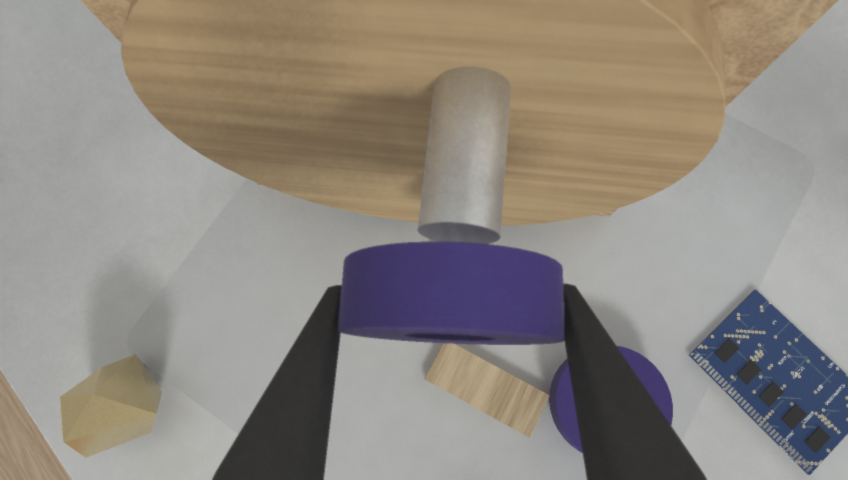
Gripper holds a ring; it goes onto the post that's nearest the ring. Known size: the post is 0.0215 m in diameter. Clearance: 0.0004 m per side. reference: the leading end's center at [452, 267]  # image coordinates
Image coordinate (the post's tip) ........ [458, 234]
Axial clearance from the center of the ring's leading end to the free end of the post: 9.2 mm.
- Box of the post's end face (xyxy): [417, 222, 500, 245]
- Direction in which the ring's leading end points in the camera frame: [0.04, -0.97, 0.25]
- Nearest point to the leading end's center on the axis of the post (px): [455, 268]
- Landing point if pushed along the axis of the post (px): [455, 232]
